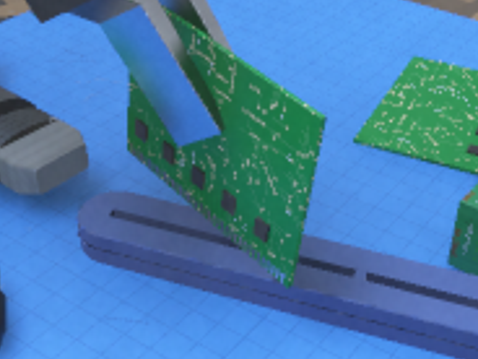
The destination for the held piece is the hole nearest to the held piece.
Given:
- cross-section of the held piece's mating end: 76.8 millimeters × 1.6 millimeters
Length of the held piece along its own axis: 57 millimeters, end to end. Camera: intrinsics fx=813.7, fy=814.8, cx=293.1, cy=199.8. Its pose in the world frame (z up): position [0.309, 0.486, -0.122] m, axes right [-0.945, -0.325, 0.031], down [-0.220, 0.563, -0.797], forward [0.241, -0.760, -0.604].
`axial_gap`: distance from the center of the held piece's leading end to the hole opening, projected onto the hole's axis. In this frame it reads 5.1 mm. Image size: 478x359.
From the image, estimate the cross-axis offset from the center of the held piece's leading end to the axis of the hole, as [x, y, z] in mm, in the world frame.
[-9.8, 3.9, 0.0]

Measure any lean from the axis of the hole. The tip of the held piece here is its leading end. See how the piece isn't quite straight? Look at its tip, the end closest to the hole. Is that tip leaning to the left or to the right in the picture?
Left

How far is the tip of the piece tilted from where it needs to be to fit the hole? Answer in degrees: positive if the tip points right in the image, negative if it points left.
-6.4°

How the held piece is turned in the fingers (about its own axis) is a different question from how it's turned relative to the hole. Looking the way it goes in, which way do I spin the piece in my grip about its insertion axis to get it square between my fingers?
Counterclockwise

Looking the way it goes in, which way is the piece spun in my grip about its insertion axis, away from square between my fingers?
Clockwise

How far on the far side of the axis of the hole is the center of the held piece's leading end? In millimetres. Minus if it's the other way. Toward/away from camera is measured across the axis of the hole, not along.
7.6

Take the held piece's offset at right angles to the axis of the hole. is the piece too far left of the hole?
yes

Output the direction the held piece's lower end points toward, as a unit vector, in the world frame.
[0.12, 0.01, -0.99]

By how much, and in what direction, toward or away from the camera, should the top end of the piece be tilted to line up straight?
2.3° away from the camera

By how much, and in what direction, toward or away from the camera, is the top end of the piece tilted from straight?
2.3° toward the camera

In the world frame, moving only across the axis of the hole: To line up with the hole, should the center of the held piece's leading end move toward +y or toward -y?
+y

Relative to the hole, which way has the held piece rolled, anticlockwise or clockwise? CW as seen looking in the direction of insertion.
Clockwise

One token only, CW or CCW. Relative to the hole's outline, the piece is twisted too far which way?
CW

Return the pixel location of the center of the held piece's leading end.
(203, 213)

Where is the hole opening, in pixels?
(228, 241)

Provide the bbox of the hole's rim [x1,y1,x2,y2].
[108, 209, 356, 277]

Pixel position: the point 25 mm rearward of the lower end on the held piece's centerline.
(210, 146)

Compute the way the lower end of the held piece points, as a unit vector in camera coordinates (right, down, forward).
[-0.15, 0.77, 0.62]
